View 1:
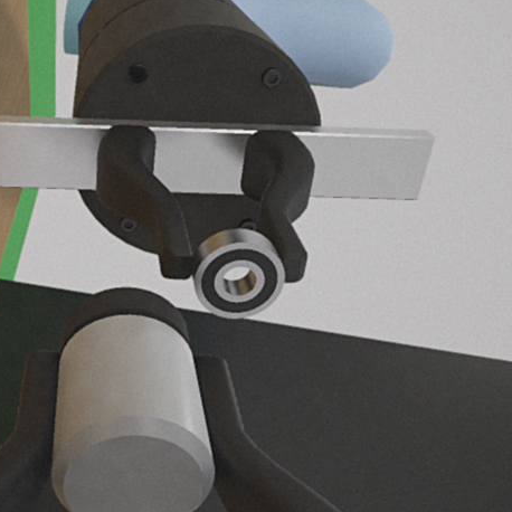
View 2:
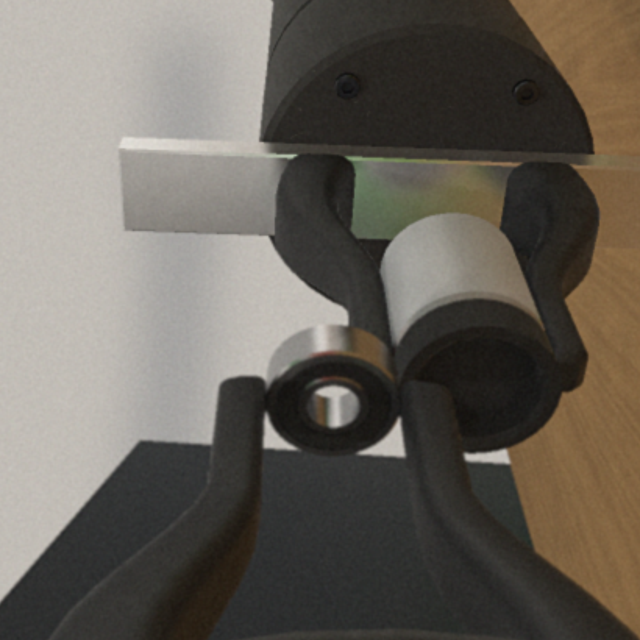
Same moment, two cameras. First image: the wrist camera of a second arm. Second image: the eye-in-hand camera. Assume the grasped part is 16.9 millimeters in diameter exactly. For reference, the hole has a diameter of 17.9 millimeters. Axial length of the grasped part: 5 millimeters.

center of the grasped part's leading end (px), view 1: [239, 281]
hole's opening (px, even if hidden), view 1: [124, 339]
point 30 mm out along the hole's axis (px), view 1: [119, 254]
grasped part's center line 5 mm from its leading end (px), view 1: [234, 267]
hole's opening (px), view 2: [479, 392]
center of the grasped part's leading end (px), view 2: [331, 377]
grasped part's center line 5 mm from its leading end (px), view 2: [333, 404]
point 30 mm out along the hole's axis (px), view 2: [527, 574]
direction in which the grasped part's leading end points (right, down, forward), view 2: [0.02, -0.45, 0.89]
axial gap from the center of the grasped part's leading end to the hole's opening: 7.7 mm
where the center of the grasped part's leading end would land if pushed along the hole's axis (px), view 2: [330, 340]
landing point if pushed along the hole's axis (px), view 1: [247, 305]
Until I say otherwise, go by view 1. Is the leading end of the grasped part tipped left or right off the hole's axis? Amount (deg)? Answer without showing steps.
0°
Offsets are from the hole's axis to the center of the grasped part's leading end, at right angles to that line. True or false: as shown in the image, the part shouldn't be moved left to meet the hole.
False
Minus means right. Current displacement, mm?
-22.8 mm
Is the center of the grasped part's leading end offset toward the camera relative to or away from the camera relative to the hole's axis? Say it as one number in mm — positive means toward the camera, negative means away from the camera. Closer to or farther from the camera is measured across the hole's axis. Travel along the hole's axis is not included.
2.5
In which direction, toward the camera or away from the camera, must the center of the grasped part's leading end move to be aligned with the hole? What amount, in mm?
away, 2.5 mm
